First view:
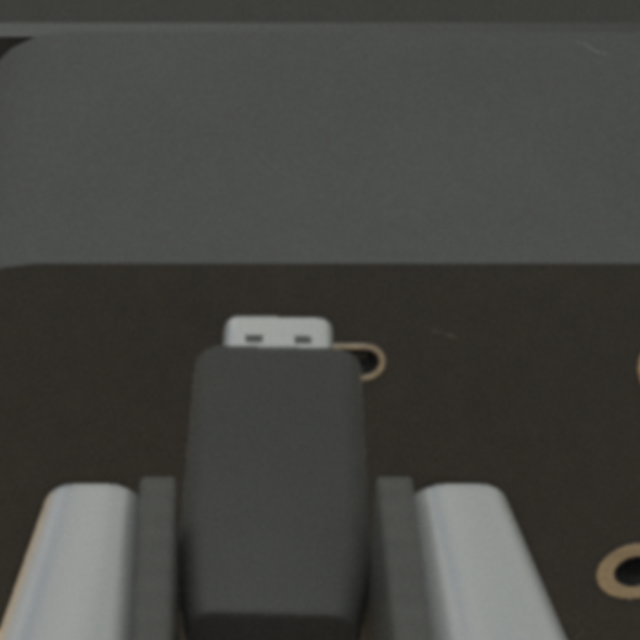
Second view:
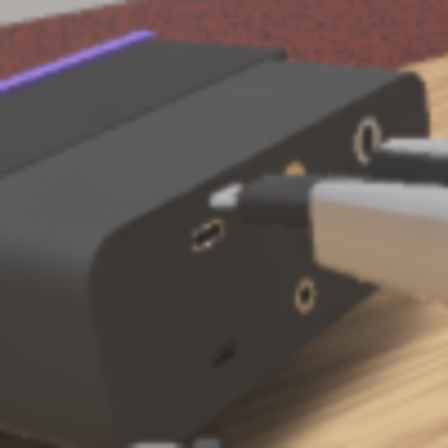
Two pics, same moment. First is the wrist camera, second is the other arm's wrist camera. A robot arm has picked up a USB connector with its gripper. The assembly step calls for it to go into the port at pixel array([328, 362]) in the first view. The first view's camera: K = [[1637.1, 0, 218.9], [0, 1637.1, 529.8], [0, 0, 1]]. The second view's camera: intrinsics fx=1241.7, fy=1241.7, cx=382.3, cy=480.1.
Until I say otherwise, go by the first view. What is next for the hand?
Tilt the USB connector's tail end 5.1 degrees further from the camera, pivoting on its tip. Shift the USB connector 3.9 mm to the right and 10.5 mm further from the camera. Then slide it straight in.
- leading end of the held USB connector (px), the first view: (278, 330)
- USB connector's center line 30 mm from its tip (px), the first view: (273, 584)
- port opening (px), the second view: (206, 235)
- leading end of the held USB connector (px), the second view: (224, 197)
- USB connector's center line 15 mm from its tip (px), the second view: (291, 201)
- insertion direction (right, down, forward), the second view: [-0.87, -0.22, 0.44]
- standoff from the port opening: 9.1 mm
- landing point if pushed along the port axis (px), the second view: (184, 191)
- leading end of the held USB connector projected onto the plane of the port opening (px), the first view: (275, 262)
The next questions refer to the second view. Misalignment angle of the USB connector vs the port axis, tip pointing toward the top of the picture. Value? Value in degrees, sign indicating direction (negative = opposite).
-3.6
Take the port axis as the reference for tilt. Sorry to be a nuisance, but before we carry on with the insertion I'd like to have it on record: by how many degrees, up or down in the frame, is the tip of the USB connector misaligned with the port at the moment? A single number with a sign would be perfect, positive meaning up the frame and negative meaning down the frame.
-3.6°
